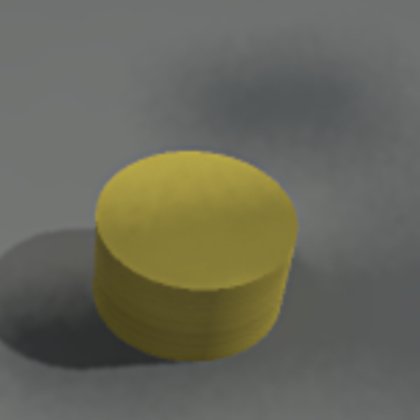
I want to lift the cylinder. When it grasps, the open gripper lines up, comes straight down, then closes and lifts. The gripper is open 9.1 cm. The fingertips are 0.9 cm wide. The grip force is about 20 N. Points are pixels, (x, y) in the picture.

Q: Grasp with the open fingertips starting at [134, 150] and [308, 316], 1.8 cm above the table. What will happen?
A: It's held firmly, and lifts cleanly.
